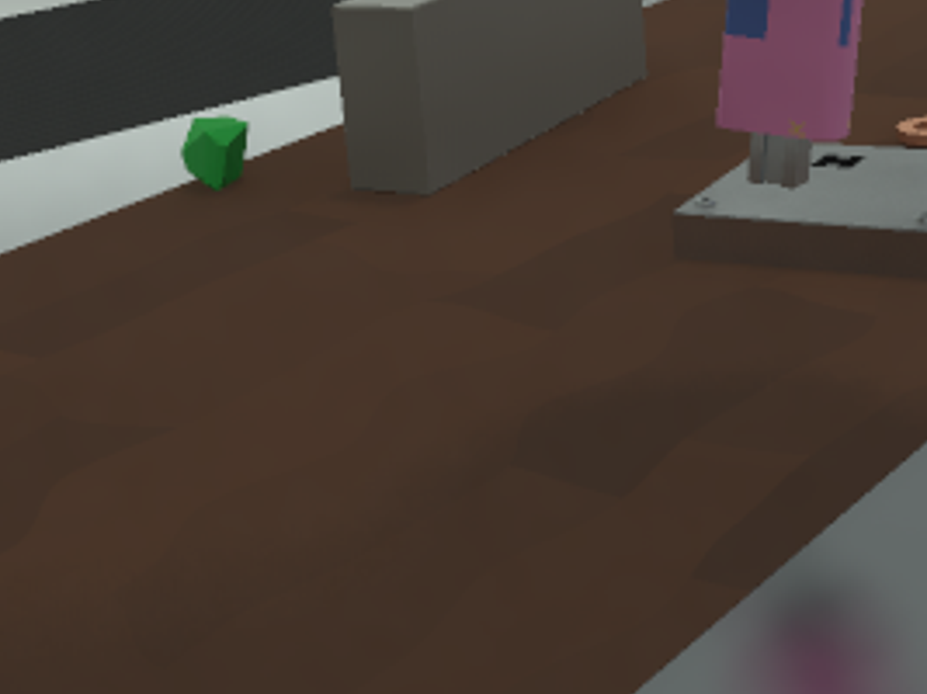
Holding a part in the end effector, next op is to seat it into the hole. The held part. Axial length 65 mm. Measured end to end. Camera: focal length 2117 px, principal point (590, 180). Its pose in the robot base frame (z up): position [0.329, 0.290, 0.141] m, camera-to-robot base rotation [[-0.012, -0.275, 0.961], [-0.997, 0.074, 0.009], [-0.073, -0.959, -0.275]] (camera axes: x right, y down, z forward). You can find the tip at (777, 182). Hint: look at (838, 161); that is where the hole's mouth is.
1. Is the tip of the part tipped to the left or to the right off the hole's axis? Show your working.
Tip at (777, 182)
20 mm back along its center line: (788, 67)
If it were straight, that would be at (772, 70)
The difference has a component of 16.6 px to the right
At about 5.88 px/mm, that's 16.6 / 5.88 = 2.8 mm
Its tail end leans asin(2.8 / 20) = 8° that way, so its tip points to the left
Answer: left
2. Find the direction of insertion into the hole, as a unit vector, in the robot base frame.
[0.00, 0.00, -1.00]
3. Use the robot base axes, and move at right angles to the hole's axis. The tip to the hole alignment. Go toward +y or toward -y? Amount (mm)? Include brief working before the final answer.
Move to the right ≈ 11.9 mm, along [-0.10, -1.00, 0.00]
Move away from the viewer ≈ 107.4 mm, along [1.00, -0.10, 0.00]
y: 11.9 × -1.0 + 107.4 × -0.1 = -22.6 mm
Answer: -y, 22.6 mm
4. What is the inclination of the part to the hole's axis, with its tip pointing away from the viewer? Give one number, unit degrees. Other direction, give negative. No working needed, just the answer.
-7
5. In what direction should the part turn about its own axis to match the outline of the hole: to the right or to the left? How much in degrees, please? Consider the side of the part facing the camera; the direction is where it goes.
Can't tell exactly from this view: probably between 19° left and 14° right. I'd look again from closer, or from another side.
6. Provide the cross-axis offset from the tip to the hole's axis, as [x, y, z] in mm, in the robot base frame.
[105.7, -22.5, 0.0]
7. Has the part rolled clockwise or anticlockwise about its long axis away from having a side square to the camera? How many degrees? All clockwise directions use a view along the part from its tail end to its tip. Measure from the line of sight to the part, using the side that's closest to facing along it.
Unclear from this view: somewhere between 42° clockwise and 9° clockwise. I'd look again from closer, or from another side.
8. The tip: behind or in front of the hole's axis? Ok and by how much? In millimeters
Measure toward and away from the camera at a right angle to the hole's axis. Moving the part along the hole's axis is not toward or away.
Hard to tell from this view: somewhere between 109.0 mm in front and 97.0 mm in front. I'd look again from closer, or from another side.
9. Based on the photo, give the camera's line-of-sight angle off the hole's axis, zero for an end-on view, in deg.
74°
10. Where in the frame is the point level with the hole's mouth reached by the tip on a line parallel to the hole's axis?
(785, 330)
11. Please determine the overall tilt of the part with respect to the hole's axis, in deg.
11°
